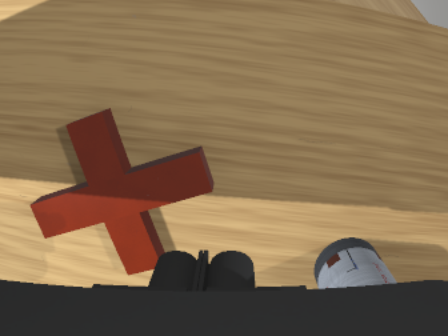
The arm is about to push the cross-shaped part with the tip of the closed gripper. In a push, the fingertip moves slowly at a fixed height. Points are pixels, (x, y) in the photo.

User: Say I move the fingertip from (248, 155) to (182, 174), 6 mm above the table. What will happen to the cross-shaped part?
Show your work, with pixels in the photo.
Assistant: In the photo, it goes mostly left.
The center of mass is at (117, 194).
The push's line passes through the center of mass.
Pushing left, through the center of mass, slides it with almost no turn.
Answer: It slides along with almost no turn.
